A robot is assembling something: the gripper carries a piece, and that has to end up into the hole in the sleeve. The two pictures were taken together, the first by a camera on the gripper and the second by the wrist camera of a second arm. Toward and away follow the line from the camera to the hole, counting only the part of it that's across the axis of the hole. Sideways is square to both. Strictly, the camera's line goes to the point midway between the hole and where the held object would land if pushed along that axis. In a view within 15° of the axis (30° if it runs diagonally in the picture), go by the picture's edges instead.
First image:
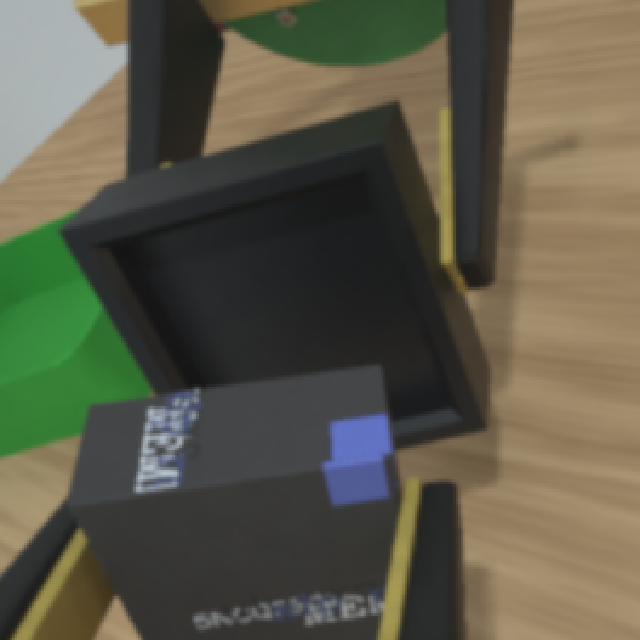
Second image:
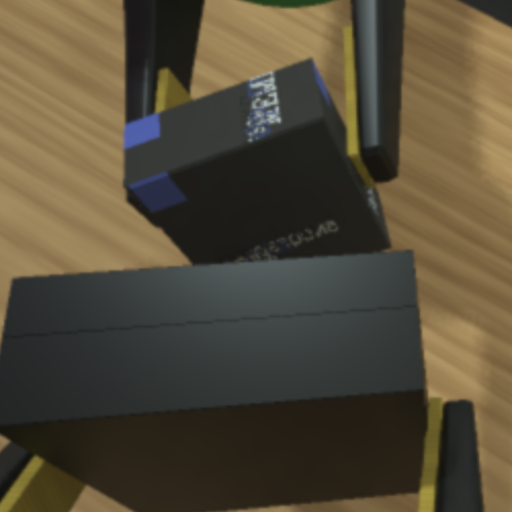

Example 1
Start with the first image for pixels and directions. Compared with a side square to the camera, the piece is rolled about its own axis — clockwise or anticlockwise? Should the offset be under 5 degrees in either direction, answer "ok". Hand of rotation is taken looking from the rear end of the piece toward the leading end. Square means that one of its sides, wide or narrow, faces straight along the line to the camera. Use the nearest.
anticlockwise
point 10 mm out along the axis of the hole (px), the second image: [263, 296]
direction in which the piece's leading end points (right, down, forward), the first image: [-0.19, -0.67, 0.72]
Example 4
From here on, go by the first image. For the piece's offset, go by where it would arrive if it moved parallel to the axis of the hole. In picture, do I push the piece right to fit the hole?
No
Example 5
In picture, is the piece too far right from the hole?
Yes
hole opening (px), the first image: [287, 338]
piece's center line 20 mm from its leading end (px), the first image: [266, 577]
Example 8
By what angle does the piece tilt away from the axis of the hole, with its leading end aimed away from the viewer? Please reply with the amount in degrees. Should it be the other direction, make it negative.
-2
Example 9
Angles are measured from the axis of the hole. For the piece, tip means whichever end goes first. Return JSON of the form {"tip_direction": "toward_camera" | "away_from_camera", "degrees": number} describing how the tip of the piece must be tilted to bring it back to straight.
{"tip_direction": "away_from_camera", "degrees": 2}
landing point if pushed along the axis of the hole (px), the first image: [307, 375]
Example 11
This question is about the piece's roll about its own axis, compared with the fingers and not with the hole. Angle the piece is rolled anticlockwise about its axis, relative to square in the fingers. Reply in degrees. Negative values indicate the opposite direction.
-1
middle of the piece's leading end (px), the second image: [271, 222]
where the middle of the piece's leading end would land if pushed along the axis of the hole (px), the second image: [269, 361]
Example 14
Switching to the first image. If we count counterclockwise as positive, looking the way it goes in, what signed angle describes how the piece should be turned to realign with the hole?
13°
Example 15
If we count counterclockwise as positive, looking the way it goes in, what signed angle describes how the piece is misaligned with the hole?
-13°
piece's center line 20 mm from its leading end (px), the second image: [263, 161]
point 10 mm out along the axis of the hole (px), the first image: [275, 366]
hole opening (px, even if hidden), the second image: [262, 343]
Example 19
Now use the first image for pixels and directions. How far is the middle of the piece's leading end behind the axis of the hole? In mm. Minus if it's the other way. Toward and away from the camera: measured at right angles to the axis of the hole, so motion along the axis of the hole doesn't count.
6.0
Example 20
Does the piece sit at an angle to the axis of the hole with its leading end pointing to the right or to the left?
left
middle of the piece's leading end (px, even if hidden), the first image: [268, 481]
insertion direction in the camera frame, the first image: [0.00, -0.57, 0.82]
